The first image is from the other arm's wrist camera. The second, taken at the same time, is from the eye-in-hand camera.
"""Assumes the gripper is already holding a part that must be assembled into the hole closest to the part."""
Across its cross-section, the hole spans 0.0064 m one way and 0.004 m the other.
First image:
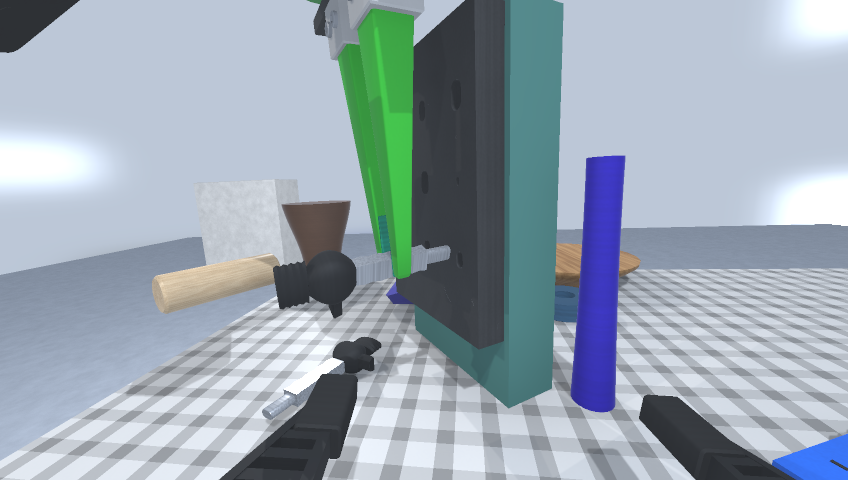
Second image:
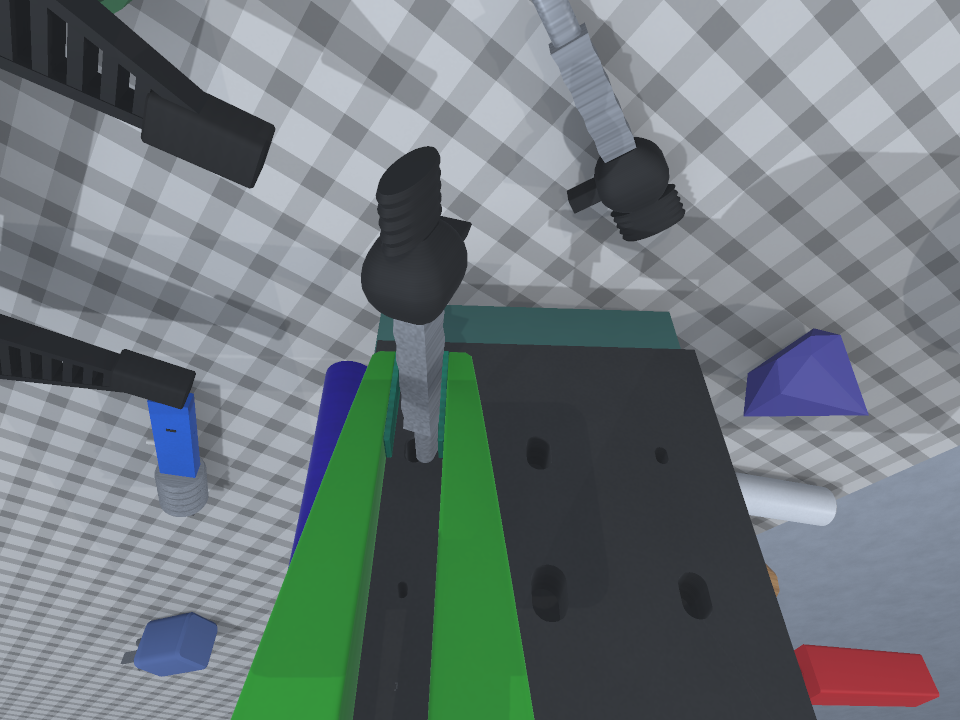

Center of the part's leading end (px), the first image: (447, 252)
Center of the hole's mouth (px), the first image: (459, 259)
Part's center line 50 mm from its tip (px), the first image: (323, 278)
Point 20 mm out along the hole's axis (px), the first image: (415, 267)
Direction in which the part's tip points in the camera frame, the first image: [0.87, -0.16, 0.46]
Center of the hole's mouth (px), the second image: (415, 449)
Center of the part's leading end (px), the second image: (427, 452)
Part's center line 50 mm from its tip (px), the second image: (414, 255)
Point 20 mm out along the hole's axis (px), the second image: (411, 390)
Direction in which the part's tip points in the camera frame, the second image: [-0.02, 0.72, 0.69]
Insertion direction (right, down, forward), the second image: [-0.04, 0.69, 0.72]
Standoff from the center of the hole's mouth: 3.6 mm
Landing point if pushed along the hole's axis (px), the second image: (428, 461)
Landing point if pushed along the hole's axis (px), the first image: (455, 251)
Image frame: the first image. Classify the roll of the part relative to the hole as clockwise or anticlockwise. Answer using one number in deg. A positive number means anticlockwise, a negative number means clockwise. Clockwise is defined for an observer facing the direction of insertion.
-20.4
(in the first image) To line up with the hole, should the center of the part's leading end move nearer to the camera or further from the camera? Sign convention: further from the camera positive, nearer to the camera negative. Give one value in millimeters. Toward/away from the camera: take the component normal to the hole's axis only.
-2.1
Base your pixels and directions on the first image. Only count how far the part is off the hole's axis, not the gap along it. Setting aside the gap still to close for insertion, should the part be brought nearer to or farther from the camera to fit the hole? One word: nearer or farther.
nearer
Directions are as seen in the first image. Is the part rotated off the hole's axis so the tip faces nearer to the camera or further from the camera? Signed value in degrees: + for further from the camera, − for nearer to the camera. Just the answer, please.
0.5
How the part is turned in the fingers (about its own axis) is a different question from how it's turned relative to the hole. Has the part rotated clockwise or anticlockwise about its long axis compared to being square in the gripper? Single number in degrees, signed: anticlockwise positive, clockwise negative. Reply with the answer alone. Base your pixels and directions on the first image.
-20.4
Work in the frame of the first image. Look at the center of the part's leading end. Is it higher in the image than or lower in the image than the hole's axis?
Higher
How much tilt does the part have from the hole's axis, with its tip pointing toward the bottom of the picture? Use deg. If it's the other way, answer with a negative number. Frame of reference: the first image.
-2.8
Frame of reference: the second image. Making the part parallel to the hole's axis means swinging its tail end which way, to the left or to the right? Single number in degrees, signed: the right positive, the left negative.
1.0
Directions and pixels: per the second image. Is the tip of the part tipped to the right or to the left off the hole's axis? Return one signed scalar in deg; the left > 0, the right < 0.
-1.0
